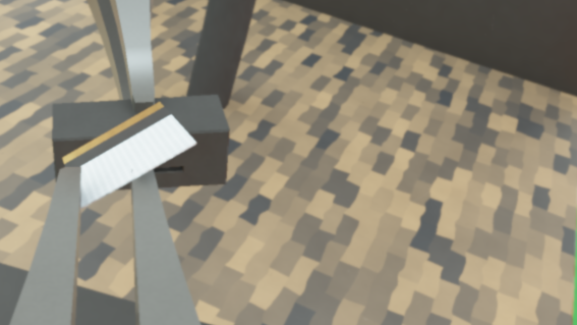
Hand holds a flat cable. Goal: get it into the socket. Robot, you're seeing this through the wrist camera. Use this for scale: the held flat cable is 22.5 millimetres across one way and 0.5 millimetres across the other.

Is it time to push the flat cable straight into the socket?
Not yet. Tilt the flat cable's tail end 7.6° to the left and 13.4° further from the camera, pivoting on its leading end. Turn it 25.2° clockwise, as seen from its tail end. Move the flat cable 2.7 mm to the right and 14.0 mm further from the camera. Then push it straight in.
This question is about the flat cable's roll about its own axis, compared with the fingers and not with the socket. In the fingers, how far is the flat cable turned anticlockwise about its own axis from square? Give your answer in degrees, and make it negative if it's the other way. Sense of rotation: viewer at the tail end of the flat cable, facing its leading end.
28.7
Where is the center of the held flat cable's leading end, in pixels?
(111, 130)
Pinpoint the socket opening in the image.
(129, 172)
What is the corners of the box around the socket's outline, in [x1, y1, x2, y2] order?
[76, 167, 182, 177]
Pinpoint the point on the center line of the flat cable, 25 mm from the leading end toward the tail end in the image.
(134, 170)
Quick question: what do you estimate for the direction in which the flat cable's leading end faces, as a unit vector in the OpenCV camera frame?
[-0.13, -0.35, 0.93]
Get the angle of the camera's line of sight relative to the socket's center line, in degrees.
33.2°
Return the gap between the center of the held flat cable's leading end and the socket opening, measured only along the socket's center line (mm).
5.6 mm
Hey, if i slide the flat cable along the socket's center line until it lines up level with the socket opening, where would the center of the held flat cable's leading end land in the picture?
(109, 117)
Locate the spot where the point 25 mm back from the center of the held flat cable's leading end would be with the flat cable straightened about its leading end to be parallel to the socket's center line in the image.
(118, 202)
